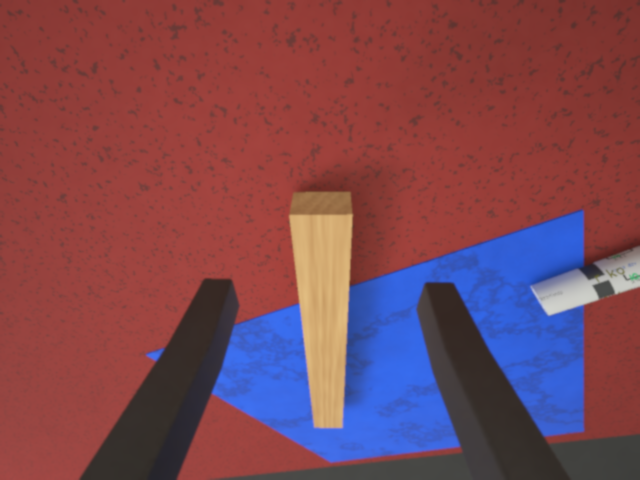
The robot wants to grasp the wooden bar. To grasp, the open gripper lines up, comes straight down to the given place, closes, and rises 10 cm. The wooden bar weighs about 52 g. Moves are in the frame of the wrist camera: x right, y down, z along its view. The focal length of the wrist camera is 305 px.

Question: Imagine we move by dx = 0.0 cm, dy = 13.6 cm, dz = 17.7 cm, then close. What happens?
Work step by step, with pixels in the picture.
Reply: Open fingertips: (291, 413) and (353, 415)
Their height above the table: 0.6 cm
Way in: clear.
The fingers overlap it by 1.0 cm from their tips.
Width at the pads: 2.3 cm
Once gripped, the pads press on it head-on.
Weight: about 52 g
Center of mass: (326, 350), 10.9 cm horizontally from the middle of where it's gripped
The pads can hold that.
Answer: It's held firmly, and lifts cleanly.

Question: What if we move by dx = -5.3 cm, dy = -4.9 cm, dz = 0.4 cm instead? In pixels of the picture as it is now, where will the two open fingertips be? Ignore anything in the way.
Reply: (68, 132) and (241, 133)
